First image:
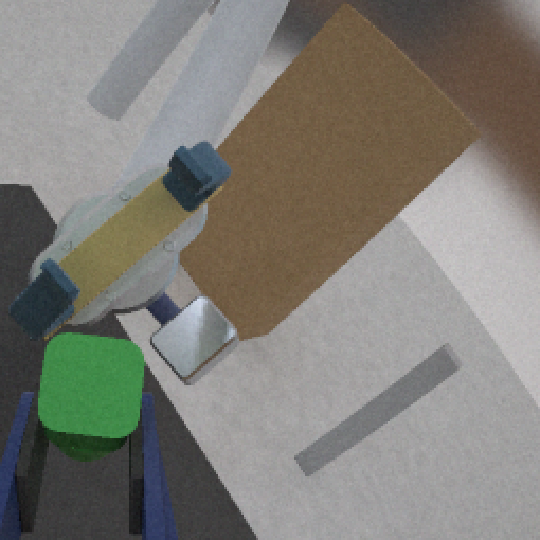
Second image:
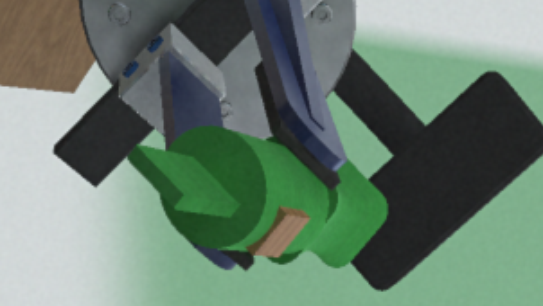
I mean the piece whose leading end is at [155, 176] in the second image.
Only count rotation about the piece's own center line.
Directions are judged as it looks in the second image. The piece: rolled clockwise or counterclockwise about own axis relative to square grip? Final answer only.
counterclockwise

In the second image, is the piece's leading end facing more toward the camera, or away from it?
toward

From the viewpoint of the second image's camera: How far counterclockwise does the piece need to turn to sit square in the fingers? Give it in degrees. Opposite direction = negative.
-6

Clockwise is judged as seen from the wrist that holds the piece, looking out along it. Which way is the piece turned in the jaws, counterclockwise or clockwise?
clockwise

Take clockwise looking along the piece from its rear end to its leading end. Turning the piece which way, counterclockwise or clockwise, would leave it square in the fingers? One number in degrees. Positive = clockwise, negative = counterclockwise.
-6
